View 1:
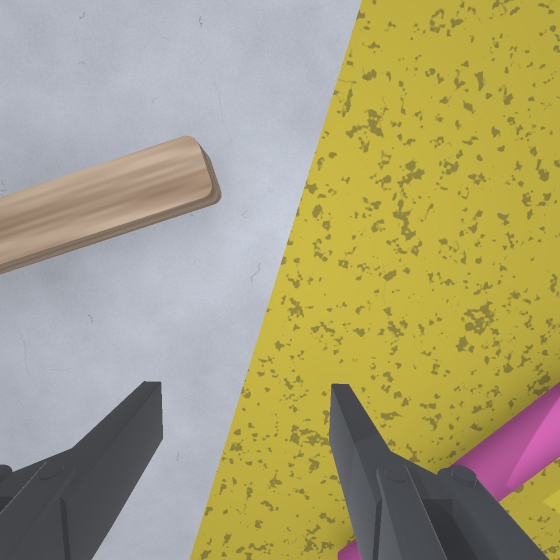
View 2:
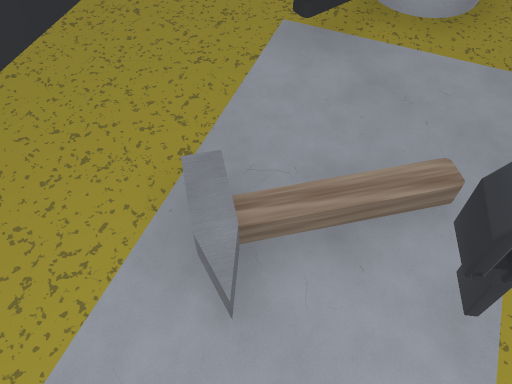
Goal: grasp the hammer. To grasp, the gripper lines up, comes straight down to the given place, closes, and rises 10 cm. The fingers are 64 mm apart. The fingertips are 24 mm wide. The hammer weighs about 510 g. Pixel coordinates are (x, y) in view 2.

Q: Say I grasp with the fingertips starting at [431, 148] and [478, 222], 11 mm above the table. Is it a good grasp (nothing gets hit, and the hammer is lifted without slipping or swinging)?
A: No
